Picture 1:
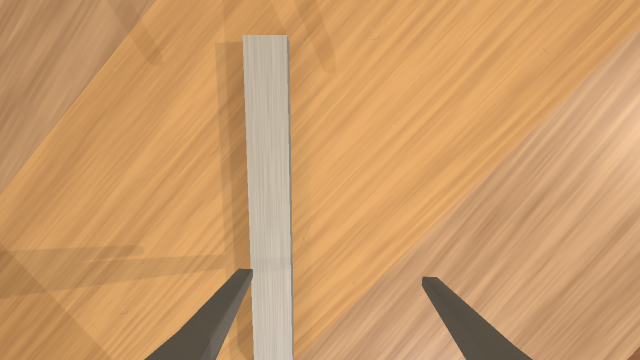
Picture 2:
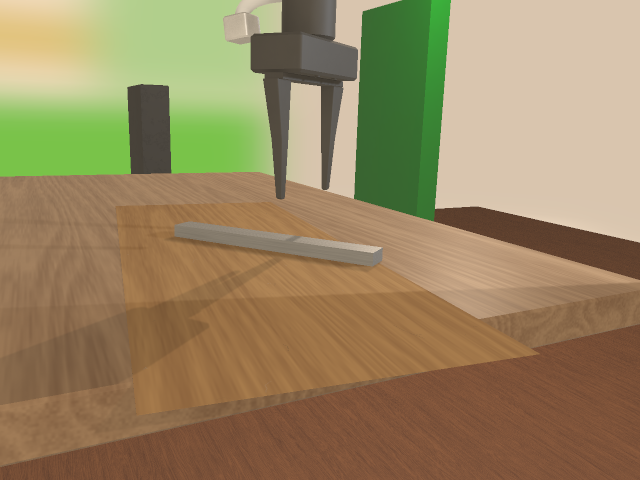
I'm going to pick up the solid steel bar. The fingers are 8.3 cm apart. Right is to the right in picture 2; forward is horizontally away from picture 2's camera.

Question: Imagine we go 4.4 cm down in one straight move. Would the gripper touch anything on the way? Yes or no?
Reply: Yes
